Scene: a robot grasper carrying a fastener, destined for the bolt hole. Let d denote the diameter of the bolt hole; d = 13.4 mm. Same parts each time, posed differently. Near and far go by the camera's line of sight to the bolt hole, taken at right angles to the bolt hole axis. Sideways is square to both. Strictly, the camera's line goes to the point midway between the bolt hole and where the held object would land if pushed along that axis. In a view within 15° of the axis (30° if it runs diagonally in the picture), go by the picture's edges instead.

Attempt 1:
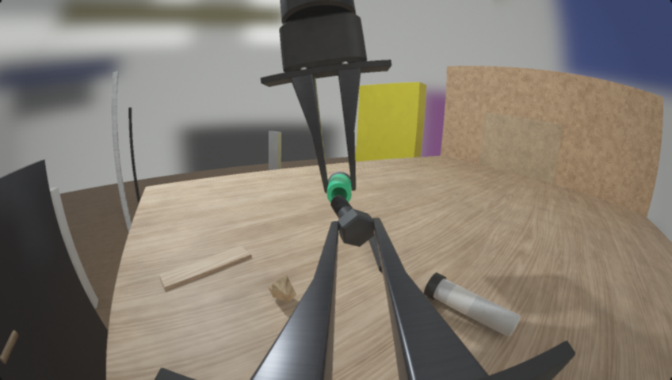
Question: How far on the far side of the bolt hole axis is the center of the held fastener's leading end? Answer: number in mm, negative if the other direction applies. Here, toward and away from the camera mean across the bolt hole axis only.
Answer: -2.8
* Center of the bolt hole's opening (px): (339, 194)
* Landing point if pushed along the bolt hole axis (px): (338, 191)
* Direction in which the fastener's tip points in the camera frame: [-0.26, -0.33, 0.91]
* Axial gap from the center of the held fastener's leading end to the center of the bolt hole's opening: 22.3 mm

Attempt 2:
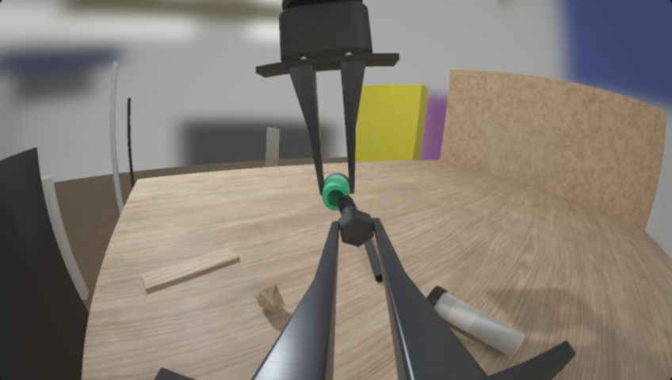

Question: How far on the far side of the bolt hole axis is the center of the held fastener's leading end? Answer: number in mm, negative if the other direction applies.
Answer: 1.3
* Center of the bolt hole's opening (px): (335, 198)
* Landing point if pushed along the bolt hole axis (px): (345, 200)
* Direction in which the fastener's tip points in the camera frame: [-0.13, -0.33, 0.94]
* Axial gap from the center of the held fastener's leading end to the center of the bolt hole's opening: 3.5 mm

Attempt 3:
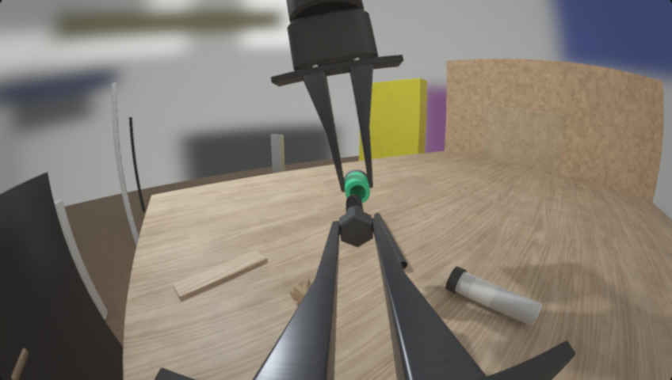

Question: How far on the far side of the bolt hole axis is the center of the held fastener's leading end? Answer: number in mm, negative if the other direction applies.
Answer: -0.7
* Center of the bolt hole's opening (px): (357, 192)
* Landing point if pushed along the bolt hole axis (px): (353, 192)
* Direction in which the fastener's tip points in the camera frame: [0.03, -0.34, 0.94]
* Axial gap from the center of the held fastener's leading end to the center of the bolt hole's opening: 18.6 mm

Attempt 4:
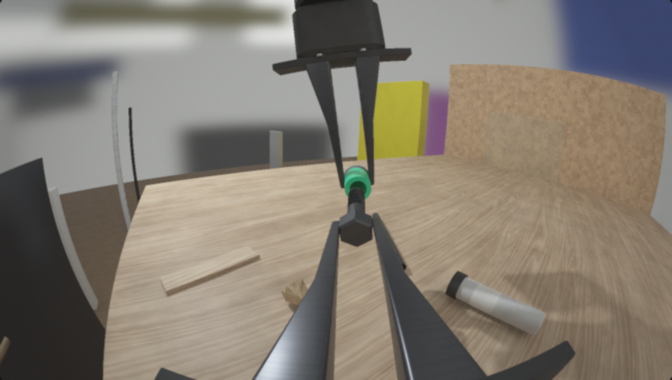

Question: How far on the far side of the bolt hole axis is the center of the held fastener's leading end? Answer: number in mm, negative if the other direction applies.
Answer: 0.3
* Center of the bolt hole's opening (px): (358, 189)
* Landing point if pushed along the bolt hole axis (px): (355, 189)
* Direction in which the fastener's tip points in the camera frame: [0.08, -0.49, 0.87]
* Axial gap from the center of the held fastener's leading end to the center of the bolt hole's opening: 9.5 mm

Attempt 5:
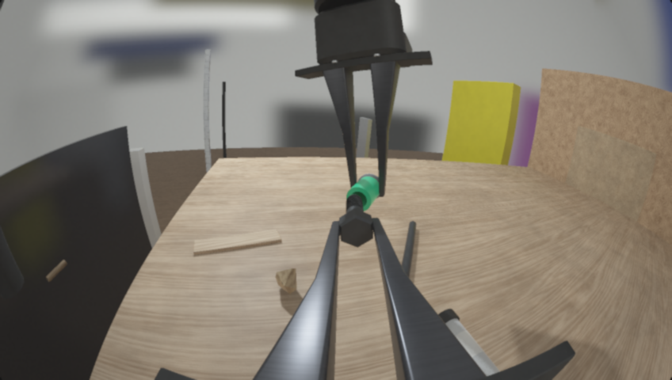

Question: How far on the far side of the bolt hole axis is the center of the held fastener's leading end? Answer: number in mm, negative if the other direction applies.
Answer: -0.7
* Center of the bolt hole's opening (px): (358, 199)
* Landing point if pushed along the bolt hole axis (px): (357, 197)
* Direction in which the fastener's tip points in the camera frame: [0.04, -0.34, 0.94]
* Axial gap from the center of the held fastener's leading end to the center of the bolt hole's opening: 7.2 mm

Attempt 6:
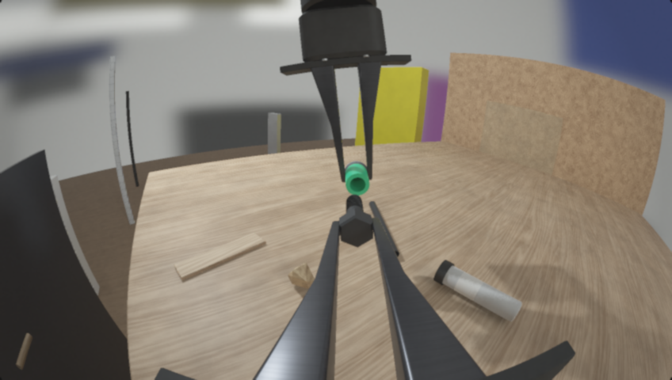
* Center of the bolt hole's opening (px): (357, 184)
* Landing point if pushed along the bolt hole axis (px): (352, 185)
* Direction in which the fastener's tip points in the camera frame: [0.04, -0.34, 0.94]
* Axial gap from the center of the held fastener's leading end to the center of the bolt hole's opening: 30.3 mm

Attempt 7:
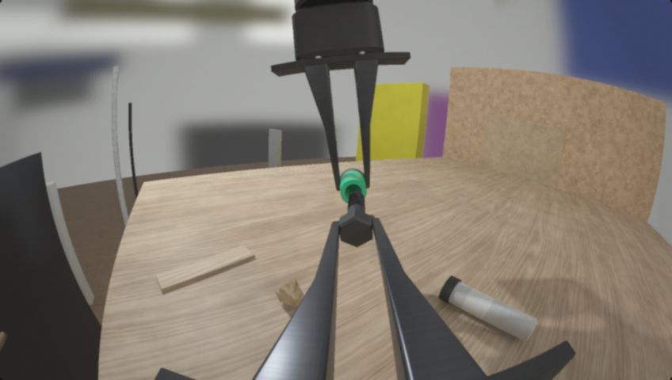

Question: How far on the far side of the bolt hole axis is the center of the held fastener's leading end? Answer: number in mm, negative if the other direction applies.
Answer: 1.2
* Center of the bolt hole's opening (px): (353, 192)
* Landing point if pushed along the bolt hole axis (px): (355, 193)
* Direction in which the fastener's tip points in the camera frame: [0.08, -0.41, 0.91]
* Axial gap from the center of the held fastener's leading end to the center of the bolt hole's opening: 9.5 mm

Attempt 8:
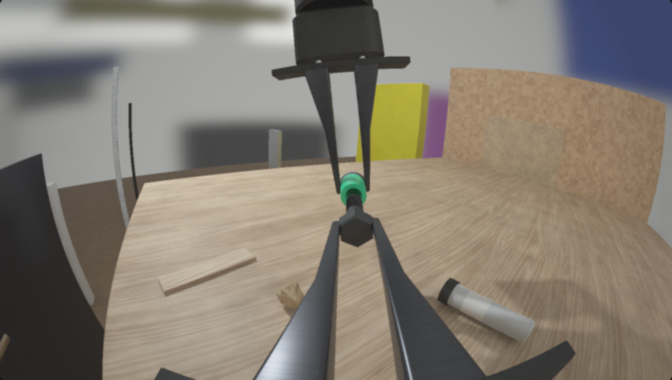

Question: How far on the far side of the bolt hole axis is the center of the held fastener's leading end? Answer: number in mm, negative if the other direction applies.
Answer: 0.0
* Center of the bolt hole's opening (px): (353, 196)
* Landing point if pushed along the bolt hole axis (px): (353, 196)
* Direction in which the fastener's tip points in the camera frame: [0.04, -0.34, 0.94]
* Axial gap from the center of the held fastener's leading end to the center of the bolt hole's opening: 10.6 mm
